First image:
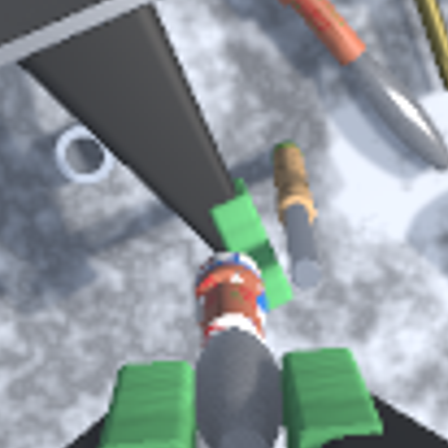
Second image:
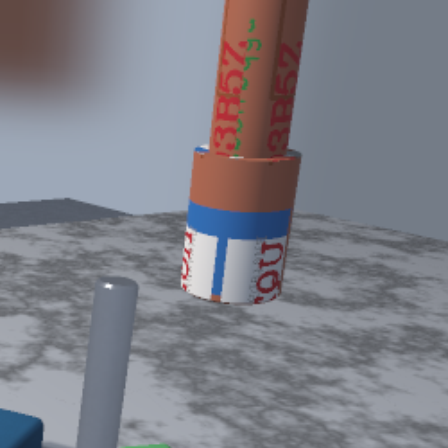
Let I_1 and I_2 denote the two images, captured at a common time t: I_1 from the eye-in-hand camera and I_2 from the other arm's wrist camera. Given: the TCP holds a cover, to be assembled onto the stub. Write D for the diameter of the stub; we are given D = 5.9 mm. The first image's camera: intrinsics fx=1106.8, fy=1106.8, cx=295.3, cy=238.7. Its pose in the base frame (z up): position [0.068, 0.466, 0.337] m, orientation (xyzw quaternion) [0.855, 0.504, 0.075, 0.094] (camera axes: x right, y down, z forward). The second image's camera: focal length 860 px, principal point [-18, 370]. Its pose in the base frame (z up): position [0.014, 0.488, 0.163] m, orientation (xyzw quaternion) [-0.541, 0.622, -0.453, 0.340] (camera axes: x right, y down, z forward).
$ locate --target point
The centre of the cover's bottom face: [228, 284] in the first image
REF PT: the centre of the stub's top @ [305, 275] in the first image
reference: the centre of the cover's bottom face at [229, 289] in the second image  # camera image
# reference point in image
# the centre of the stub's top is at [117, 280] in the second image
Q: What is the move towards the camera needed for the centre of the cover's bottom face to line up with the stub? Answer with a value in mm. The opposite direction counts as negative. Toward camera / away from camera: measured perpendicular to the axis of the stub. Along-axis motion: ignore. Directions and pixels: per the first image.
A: 1.2
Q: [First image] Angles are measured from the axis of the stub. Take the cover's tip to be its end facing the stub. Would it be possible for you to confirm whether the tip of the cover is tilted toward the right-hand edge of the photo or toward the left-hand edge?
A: It is tilted toward the left-hand edge.
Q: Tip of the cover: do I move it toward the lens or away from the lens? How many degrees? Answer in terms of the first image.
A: Toward the lens, 4°
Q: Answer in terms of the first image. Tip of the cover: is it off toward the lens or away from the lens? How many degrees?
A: Away from the lens, 4°
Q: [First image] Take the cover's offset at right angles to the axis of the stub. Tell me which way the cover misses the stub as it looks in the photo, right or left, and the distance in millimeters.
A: Left, 14.8 millimeters
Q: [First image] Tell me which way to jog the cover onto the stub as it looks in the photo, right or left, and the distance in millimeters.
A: Right, 14.8 millimeters
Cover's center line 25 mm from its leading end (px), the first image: [231, 316]
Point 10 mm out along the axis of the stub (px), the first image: [308, 289]
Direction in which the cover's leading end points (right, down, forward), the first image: [-0.08, -0.17, 0.98]
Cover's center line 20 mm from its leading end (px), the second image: [249, 135]
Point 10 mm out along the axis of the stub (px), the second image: [126, 207]
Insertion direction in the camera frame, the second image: [-0.07, 0.93, 0.36]
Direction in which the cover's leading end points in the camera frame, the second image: [0.00, 0.92, 0.40]
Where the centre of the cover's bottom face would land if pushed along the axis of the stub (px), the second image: [229, 293]
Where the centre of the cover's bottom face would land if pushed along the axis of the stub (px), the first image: [228, 283]
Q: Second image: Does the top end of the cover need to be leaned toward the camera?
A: No
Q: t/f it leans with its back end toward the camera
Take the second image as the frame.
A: true
